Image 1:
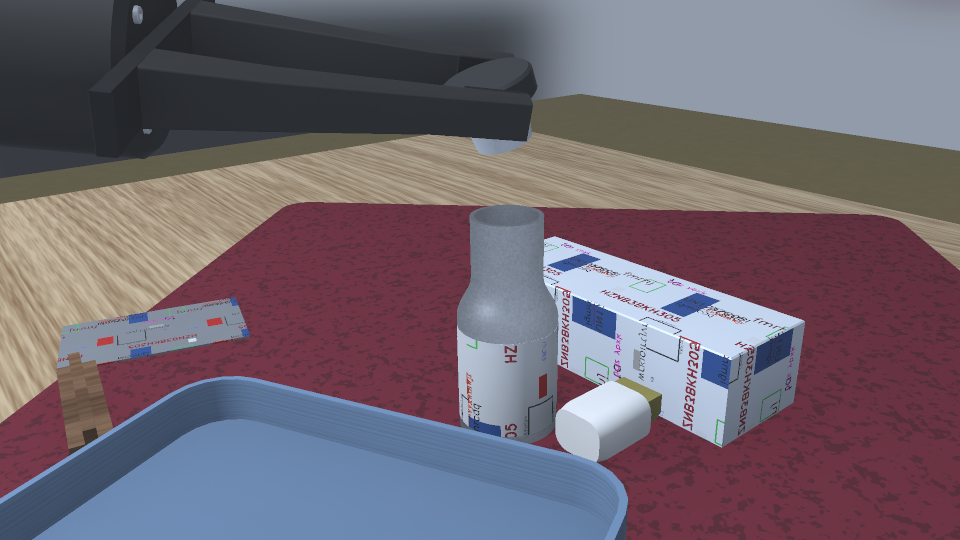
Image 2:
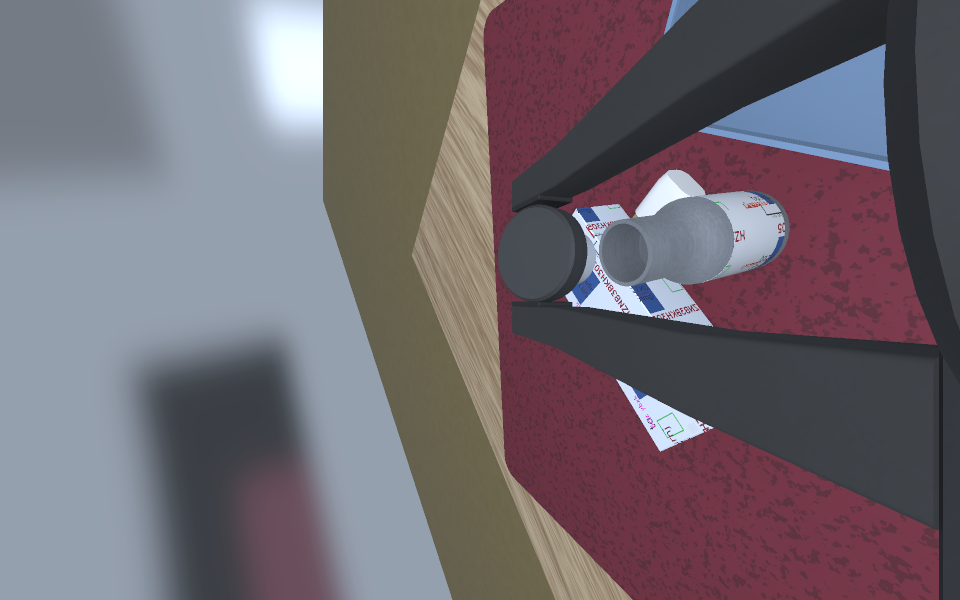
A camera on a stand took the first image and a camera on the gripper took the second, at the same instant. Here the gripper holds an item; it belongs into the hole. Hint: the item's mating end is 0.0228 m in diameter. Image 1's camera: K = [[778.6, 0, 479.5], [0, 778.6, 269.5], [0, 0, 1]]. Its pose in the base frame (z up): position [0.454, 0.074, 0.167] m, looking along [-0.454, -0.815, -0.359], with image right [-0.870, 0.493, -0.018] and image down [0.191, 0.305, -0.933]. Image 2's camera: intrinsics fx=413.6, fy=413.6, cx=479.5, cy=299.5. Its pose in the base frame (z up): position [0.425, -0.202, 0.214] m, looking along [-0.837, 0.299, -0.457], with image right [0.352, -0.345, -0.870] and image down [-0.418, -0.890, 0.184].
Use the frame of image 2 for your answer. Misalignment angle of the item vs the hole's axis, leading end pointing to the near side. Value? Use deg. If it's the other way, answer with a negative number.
-17

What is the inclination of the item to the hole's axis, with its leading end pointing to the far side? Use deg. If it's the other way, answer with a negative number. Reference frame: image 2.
17

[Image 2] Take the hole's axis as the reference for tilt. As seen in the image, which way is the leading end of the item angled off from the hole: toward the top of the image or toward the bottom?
bottom

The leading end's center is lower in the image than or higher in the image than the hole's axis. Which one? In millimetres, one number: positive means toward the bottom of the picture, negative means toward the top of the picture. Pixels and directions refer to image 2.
-1.6

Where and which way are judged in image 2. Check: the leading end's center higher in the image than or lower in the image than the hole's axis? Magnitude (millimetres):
1.6 mm higher

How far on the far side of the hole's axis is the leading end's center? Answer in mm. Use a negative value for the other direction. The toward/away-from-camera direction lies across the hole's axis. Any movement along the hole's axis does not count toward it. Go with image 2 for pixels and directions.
-1.0
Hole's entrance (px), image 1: (506, 215)
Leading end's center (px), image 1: (504, 140)
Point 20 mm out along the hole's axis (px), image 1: (506, 160)
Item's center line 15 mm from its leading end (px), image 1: (491, 100)
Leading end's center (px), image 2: (571, 258)
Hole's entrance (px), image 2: (623, 253)
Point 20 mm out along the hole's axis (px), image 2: (585, 260)
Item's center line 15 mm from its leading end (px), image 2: (547, 255)
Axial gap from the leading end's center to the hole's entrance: 27.4 mm
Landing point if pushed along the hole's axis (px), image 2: (624, 248)
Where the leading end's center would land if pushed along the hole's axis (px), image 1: (504, 216)
